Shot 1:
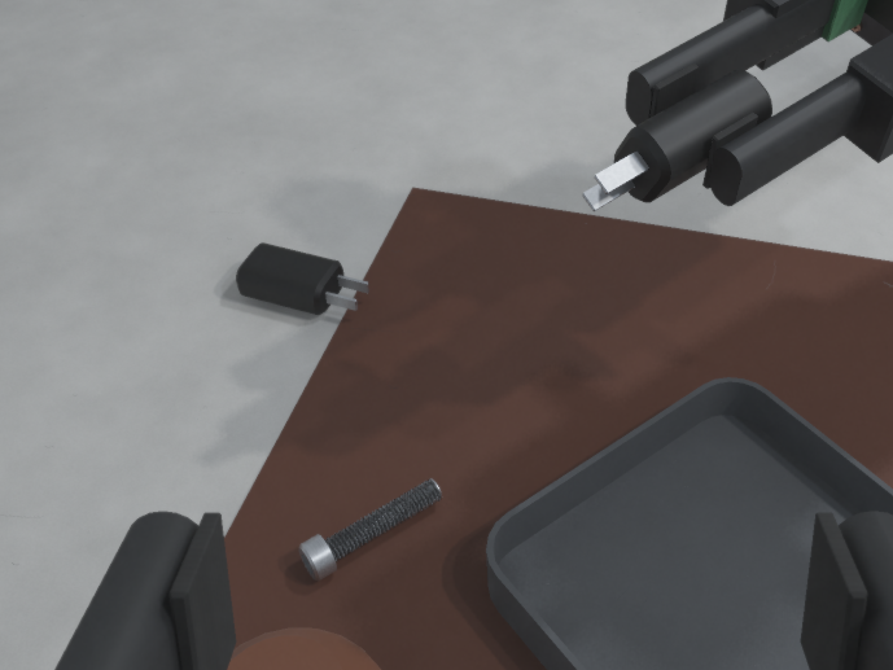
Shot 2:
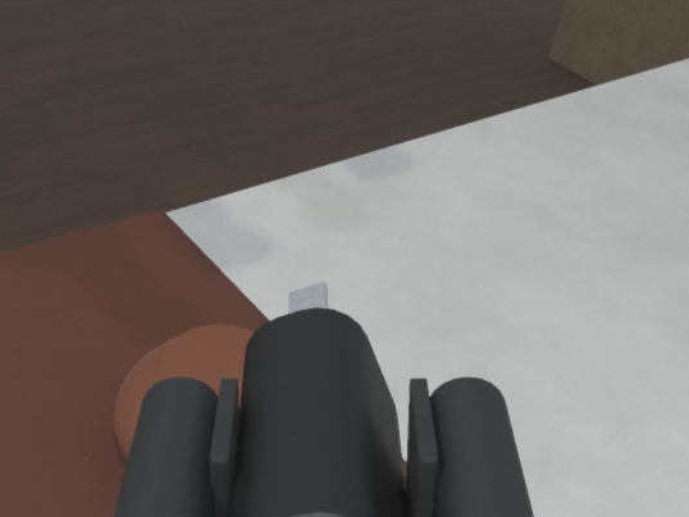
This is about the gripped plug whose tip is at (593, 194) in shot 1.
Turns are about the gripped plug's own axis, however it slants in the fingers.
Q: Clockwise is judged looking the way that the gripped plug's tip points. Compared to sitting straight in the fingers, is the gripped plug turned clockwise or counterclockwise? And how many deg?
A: 20° counterclockwise
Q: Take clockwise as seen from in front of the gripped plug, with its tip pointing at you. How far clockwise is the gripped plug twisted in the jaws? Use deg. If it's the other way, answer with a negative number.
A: +20
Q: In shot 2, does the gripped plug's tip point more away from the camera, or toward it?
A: away
